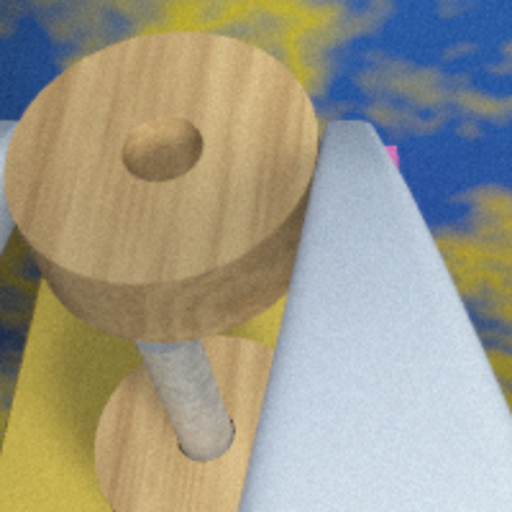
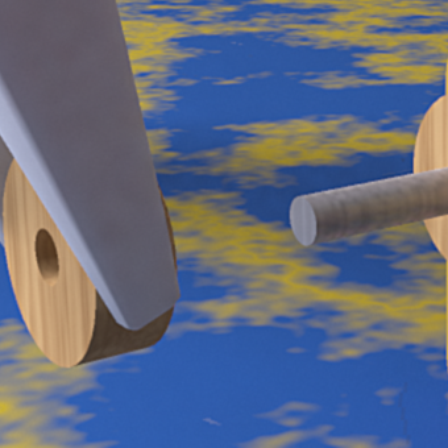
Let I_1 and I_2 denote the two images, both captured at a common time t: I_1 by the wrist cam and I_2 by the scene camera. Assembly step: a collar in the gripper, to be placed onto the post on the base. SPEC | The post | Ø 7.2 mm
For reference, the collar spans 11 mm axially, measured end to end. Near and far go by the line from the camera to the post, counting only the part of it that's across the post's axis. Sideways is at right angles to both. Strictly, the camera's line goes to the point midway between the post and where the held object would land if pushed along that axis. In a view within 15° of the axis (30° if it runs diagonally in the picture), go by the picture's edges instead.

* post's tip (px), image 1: x=162, y=326
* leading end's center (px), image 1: x=184, y=214
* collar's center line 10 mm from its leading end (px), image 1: x=165, y=157
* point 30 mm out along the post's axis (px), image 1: x=104, y=178
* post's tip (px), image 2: x=303, y=221
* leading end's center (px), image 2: x=127, y=240
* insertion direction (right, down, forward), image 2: [0.76, -0.13, 0.63]
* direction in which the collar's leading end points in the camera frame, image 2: [0.76, -0.13, 0.63]
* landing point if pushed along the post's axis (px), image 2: x=278, y=210
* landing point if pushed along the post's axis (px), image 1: x=221, y=326
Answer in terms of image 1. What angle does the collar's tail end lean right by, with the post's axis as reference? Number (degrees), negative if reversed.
0
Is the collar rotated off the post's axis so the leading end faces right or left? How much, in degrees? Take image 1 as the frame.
0 degrees
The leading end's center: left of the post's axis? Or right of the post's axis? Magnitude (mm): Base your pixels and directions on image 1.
right, 6.1 mm
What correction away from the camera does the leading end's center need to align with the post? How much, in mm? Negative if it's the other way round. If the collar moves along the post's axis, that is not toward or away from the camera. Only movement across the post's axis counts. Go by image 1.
2.9
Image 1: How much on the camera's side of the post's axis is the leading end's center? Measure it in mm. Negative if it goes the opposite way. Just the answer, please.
2.9
